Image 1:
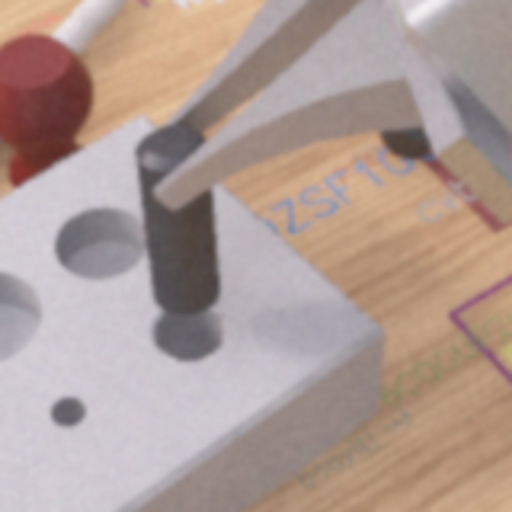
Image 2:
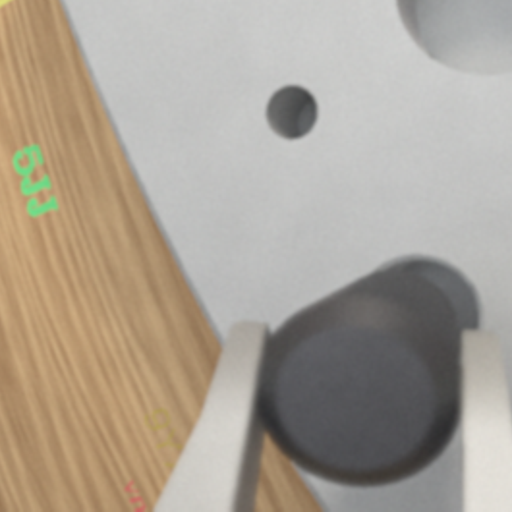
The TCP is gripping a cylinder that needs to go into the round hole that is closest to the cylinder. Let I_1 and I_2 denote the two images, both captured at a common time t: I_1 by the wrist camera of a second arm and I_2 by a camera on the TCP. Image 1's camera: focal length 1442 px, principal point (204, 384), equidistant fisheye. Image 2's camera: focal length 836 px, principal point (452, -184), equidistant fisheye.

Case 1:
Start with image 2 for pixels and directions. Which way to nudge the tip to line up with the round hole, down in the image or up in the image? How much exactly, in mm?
up, 0.1 mm
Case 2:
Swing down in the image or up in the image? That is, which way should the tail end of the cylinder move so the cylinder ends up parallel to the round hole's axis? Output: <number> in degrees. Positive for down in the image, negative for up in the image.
1
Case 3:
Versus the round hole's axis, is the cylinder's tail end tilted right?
yes
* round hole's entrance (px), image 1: (189, 330)
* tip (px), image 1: (187, 298)
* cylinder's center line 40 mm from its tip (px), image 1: (172, 150)
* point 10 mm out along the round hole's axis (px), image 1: (187, 303)
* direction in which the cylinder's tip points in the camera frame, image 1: [0.07, 0.70, 0.71]
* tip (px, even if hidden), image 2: (394, 329)
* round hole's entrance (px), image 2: (417, 317)
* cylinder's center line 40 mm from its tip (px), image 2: (358, 392)
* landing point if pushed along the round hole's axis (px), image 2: (417, 318)
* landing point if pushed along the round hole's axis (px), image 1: (190, 330)
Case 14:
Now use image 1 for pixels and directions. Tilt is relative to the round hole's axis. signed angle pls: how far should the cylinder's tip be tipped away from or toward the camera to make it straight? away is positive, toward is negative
+11°
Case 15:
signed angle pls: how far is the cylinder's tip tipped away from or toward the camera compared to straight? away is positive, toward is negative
-11°
